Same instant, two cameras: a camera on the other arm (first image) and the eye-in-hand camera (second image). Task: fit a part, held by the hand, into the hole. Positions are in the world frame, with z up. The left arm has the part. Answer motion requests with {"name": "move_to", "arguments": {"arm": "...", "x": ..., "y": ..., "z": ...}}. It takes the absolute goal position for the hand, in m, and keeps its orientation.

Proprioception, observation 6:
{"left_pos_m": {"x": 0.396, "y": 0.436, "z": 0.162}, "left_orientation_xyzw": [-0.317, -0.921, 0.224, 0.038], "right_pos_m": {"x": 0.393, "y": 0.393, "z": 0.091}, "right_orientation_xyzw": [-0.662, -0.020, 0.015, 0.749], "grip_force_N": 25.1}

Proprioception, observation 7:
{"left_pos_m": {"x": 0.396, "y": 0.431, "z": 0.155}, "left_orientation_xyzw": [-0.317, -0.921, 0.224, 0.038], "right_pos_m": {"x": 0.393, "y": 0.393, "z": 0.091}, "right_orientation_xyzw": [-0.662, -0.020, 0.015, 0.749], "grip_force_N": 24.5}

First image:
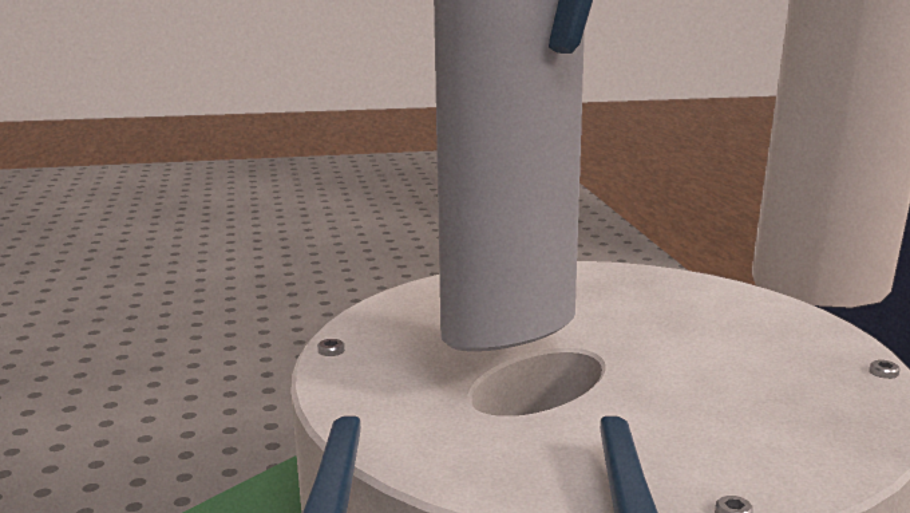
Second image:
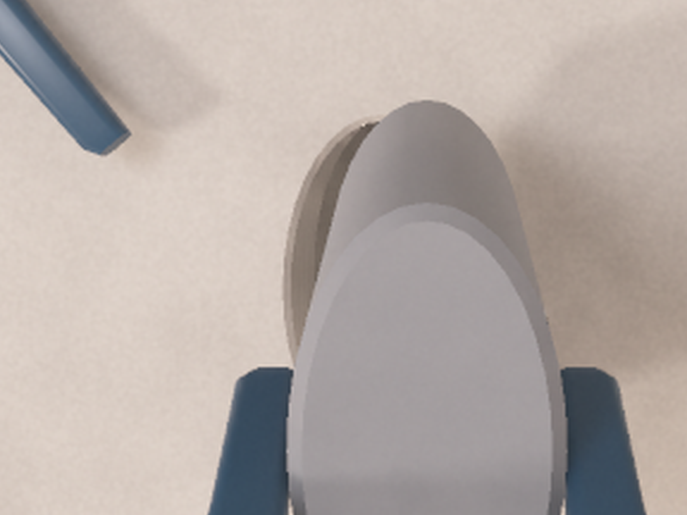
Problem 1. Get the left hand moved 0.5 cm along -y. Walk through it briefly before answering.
Now at {"x": 0.396, "y": 0.431, "z": 0.155}
Move by {"x": 0.000, "y": -0.005, "z": 0.000}
x: 0.396 + 0.000 = 0.396
y: 0.431 - 0.005 = 0.426
z: 0.155 + 0.000 = 0.155
Final answer: {"name": "move_to", "arguments": {"arm": "left", "x": 0.396, "y": 0.426, "z": 0.155}}
